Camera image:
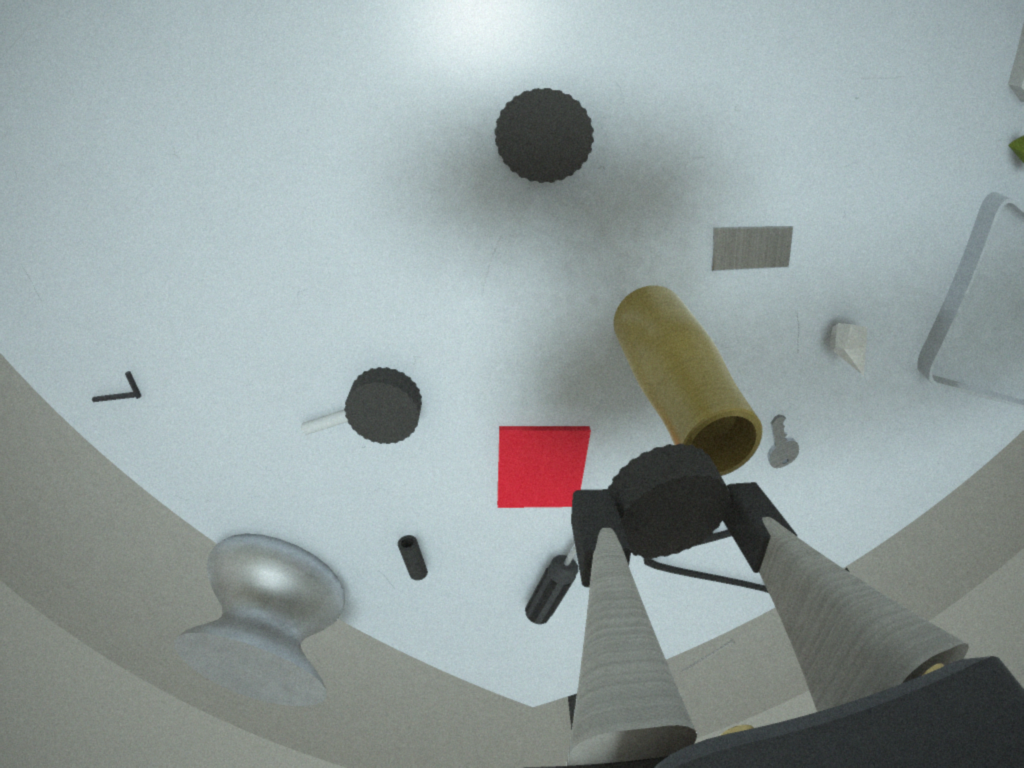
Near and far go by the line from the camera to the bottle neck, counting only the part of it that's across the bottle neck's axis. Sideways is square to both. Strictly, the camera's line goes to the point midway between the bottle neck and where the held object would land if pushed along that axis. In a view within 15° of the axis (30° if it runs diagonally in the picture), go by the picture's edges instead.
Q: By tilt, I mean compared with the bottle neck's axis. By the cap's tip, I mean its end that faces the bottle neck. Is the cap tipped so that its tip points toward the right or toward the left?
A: Its tip points toward the left.

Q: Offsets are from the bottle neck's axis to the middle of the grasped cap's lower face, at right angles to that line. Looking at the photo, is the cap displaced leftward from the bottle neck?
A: Yes

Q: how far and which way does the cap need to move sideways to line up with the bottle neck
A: 22 mm right
